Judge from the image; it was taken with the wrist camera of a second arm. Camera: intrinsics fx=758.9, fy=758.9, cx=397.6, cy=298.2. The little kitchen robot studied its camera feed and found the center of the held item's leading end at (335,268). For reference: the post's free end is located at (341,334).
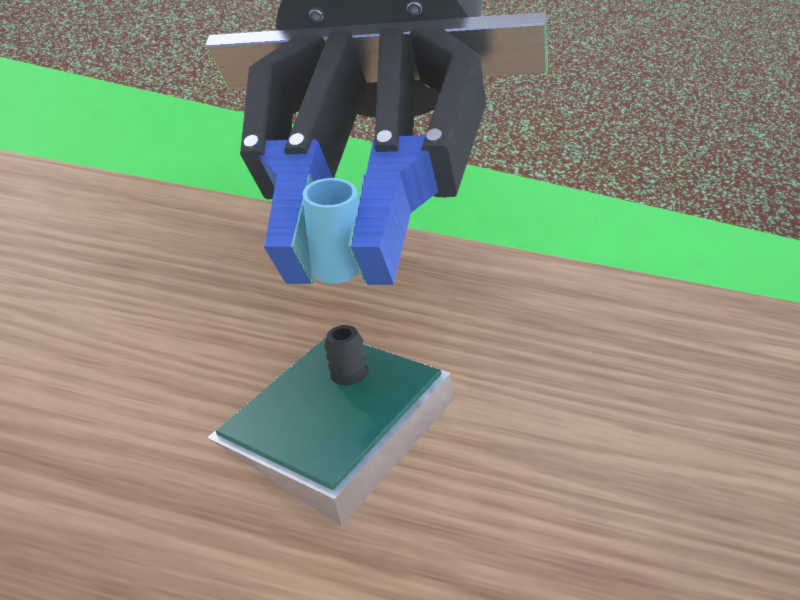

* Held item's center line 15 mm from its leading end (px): (332,228)
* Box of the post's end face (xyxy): [326, 325, 357, 343]
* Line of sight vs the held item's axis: 52 degrees
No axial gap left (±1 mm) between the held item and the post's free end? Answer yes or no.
No
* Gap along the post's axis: 20.9 mm
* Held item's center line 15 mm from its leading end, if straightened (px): (327,225)
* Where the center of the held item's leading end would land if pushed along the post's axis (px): (346,324)
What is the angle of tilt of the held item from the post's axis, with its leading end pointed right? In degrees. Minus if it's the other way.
-5
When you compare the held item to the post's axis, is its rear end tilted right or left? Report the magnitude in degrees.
Right, 5 degrees
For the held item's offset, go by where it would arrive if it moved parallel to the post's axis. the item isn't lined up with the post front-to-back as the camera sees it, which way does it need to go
forward, toward the camera
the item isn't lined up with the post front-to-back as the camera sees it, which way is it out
back, away from the camera
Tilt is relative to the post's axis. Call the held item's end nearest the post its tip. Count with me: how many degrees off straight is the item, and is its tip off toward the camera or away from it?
8 degrees, away from the camera.
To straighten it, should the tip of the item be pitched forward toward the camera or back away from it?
The tip should be pitched forward toward the camera.
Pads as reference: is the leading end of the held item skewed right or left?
Left
